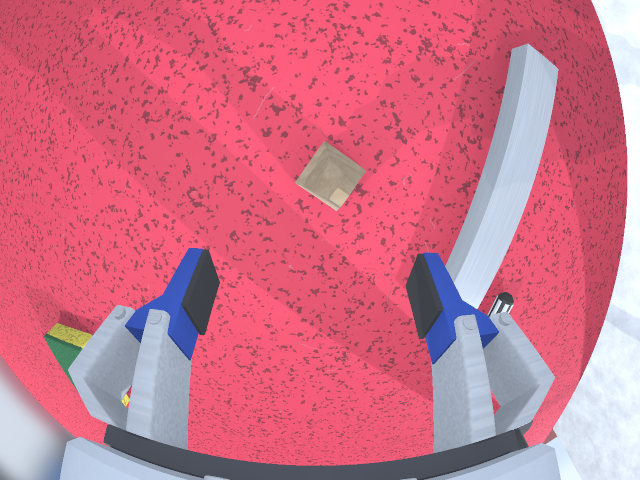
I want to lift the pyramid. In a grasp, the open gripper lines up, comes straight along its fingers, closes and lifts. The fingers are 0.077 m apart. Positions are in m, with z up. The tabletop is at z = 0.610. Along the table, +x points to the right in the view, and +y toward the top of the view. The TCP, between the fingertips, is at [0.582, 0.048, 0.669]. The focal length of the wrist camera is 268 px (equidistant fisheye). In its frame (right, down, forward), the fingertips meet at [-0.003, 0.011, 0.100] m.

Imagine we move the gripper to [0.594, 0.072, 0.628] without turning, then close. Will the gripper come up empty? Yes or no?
No
